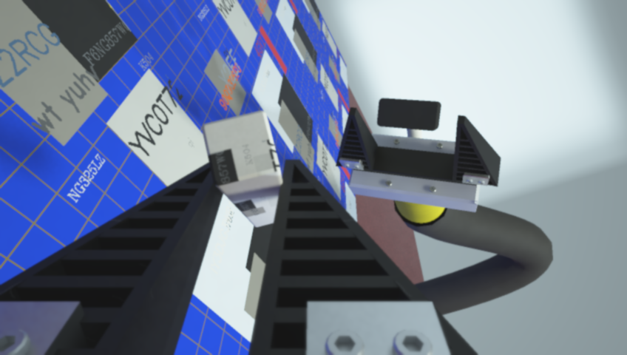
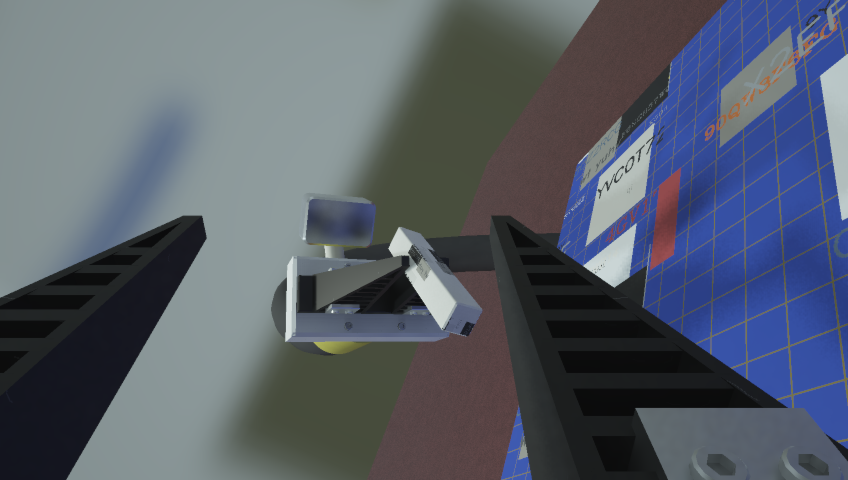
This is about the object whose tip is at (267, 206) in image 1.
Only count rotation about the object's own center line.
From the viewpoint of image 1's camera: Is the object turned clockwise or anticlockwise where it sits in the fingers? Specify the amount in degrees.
15° anticlockwise
